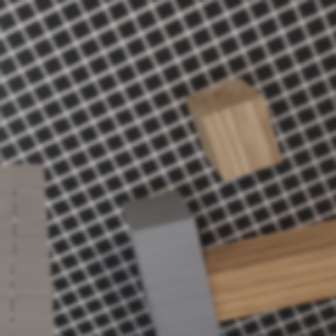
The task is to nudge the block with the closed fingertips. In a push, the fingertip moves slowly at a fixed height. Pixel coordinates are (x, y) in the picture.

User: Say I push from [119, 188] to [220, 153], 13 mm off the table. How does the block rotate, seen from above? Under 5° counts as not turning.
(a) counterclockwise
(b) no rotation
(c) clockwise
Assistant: a

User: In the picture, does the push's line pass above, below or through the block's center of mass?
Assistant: Below it

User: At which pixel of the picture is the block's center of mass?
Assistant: [231, 127]

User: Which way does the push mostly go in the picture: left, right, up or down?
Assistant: right
